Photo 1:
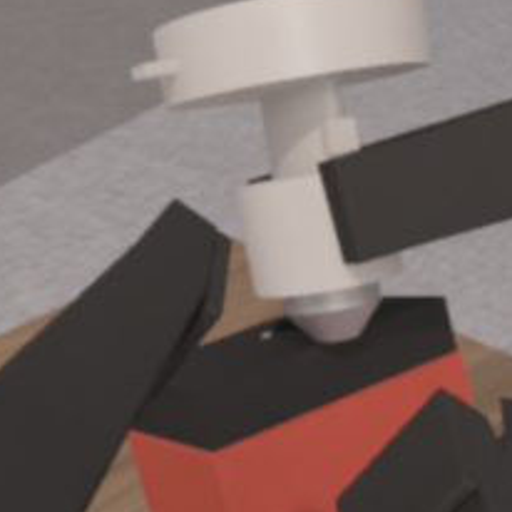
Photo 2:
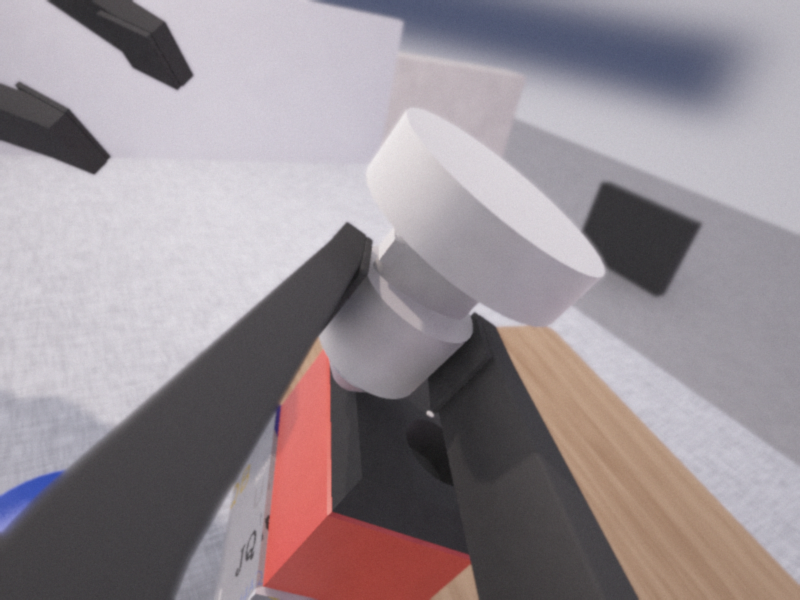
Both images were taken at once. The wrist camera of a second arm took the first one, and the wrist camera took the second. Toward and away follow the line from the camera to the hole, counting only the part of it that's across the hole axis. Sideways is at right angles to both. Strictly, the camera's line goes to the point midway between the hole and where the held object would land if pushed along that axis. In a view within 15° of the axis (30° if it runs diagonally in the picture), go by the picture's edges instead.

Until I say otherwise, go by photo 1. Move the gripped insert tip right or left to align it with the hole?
left

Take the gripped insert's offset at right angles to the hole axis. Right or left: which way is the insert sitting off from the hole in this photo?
right

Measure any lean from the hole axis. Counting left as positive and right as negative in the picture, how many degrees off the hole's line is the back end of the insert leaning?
-5°
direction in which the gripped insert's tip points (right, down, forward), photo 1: [0.16, 0.97, 0.17]
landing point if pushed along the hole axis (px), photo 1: (338, 340)

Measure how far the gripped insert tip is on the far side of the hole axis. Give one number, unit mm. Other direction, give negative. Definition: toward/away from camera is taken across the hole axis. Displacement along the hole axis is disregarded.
-30.3

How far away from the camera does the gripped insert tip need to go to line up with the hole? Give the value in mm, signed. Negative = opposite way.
30.3
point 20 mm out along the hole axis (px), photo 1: (293, 231)
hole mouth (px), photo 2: (438, 451)
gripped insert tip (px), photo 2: (346, 377)

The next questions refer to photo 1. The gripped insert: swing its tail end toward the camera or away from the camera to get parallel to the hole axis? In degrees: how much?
toward, 2 degrees
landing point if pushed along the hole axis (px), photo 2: (345, 379)
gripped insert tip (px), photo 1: (337, 337)
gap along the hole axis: 0.6 mm
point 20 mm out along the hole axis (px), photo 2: (487, 400)
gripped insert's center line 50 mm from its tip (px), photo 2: (469, 233)
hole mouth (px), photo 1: (315, 318)
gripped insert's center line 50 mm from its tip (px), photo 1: (296, 80)
